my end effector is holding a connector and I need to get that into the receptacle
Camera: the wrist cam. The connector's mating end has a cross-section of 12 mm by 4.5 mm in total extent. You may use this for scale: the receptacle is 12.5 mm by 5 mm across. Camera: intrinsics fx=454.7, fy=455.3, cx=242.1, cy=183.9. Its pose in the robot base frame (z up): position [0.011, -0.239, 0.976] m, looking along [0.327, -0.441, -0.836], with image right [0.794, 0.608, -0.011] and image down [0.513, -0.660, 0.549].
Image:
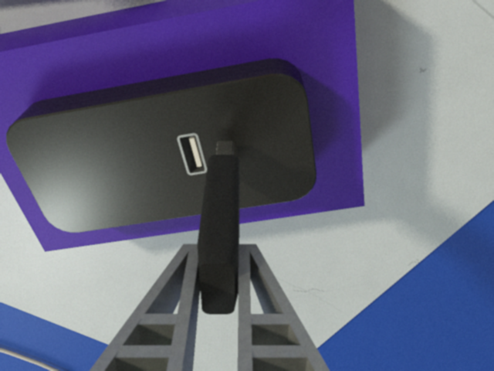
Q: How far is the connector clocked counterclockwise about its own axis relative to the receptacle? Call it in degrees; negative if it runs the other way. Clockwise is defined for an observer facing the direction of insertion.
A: -11
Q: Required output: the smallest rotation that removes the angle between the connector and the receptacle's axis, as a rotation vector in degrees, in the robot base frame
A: [1, 0, 0]
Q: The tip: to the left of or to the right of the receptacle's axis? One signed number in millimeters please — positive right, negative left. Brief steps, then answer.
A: Tip at (225, 159), receptacle at (192, 154)
Gap along the axis ≈ 4.2 mm
Pushed straight in, it lands at (226, 152)
Its miss has a component of 33.2 px right
Scale that way ≈ 3.38 px/mm
Offset = 33.2 / 3.38 = 9.8 mm
Answer: +9.8
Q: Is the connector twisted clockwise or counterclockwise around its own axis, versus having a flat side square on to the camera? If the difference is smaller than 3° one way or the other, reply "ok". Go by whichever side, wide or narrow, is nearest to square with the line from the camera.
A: Counterclockwise
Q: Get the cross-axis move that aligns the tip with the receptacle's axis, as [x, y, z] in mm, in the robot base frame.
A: [-7.5, -6.8, 0.0]
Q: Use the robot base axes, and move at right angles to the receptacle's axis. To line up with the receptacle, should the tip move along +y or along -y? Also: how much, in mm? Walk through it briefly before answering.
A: Move right ≈ -9.8 mm, along [0.88, 0.47, 0.00]
Move to the far side ≈ 2.5 mm, along [0.47, -0.88, 0.00]
y: -9.8 × 0.47 + 2.5 × -0.88 = -6.8 mm
Answer: -y, 6.8 mm
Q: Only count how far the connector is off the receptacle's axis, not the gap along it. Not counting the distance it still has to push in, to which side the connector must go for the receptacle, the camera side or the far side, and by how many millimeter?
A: To the far side, 2.5 mm.
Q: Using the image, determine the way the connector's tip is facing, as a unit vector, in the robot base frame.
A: [0.00, -0.02, -1.00]
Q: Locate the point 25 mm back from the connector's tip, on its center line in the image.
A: (222, 210)
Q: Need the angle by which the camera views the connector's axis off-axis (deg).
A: 30°
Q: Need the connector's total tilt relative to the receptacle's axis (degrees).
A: 1°
